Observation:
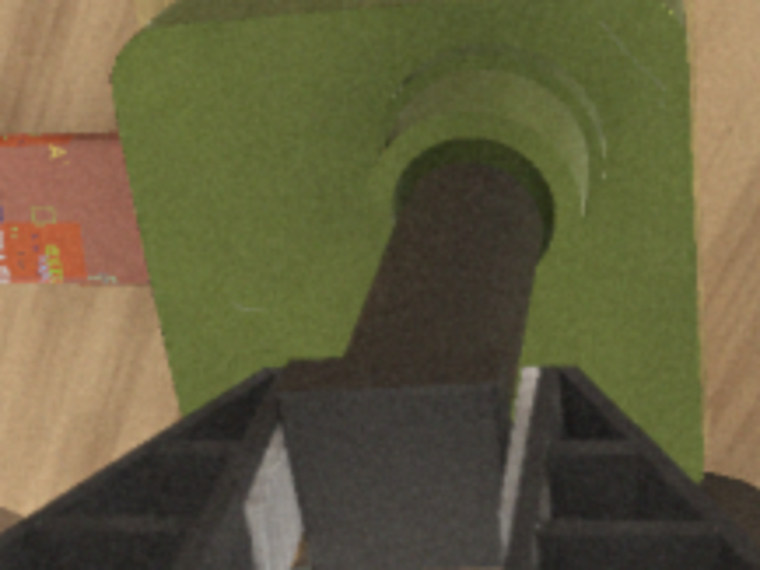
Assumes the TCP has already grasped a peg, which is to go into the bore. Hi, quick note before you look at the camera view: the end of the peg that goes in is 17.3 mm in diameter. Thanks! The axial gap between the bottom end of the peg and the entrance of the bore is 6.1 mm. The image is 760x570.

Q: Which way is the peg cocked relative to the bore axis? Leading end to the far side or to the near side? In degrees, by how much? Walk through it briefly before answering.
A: Leading end at (471, 224)
50 mm back along its center line: (410, 443)
If it were straight, that would be at (411, 443)
The difference has a component of 0.0 px to the far side
At about 9.16 px/mm, that's 0.0 / 9.16 = 0.0 mm
Its rear end leans asin(0.0 / 50) = 0° that way
=> 0 degrees
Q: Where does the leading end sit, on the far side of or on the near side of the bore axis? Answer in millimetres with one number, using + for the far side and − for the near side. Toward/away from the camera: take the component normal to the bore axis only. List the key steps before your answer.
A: Leading end at (471, 224), bore at (472, 215)
Gap along the axis ≈ 6.1 mm
Pushed straight in, it lands at (476, 205)
Its miss has a component of 10.7 px to the near side
Scale that way ≈ 7.32 px/mm
Offset = 10.7 / 7.32 = 1.5 mm
=> -1.5
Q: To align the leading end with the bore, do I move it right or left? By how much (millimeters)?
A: left, 0.2 mm
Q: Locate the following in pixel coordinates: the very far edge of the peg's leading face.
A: (456, 277)
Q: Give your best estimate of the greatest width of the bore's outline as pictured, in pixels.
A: 166 px
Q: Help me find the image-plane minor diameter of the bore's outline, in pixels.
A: 151 px
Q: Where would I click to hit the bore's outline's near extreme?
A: (494, 140)
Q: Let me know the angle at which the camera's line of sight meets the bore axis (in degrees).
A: 24 degrees
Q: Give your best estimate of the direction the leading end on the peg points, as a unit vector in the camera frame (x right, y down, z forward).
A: [0.00, -0.52, 0.85]
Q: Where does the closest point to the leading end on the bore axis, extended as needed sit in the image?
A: (467, 235)
